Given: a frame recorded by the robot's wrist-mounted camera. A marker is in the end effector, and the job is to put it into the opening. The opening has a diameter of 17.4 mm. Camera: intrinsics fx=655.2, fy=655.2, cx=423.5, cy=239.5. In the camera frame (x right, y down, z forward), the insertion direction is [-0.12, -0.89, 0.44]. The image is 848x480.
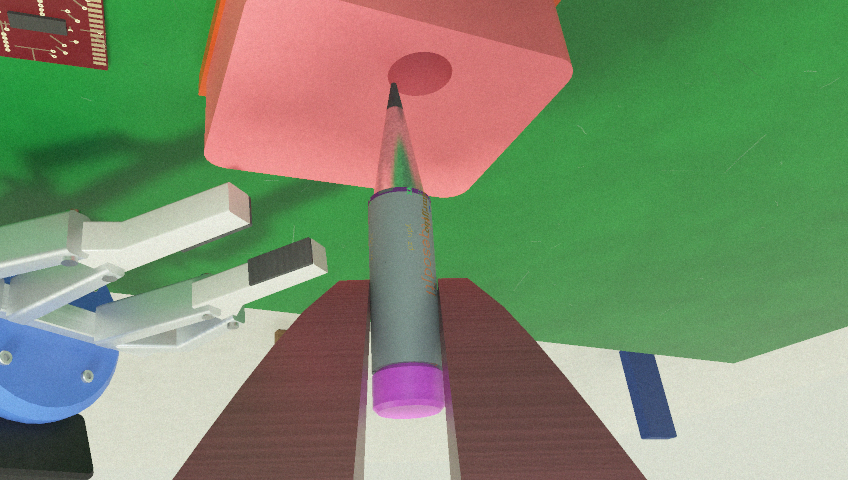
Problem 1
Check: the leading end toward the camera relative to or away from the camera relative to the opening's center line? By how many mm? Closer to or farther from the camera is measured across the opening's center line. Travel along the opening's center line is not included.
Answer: 0 mm
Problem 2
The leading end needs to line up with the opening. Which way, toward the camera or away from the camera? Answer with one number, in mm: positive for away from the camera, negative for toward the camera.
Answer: 0
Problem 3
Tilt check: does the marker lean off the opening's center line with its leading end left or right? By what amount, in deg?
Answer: right, 3.3°
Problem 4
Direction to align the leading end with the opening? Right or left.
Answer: right
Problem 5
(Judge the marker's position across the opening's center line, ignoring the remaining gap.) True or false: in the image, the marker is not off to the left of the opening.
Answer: False
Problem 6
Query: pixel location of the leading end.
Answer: [393, 84]
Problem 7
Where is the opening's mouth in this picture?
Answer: [420, 74]
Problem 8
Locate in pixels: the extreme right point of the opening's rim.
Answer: [452, 70]
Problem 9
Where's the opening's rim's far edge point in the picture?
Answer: [422, 95]
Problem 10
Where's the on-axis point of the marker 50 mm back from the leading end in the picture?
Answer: [401, 253]
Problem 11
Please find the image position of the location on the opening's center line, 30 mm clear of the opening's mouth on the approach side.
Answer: [433, 169]
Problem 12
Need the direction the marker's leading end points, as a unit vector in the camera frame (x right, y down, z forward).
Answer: [-0.06, -0.89, 0.45]
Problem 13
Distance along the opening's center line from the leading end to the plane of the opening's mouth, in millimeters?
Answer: 2 mm
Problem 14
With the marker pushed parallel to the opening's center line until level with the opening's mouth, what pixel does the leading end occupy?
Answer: [393, 79]
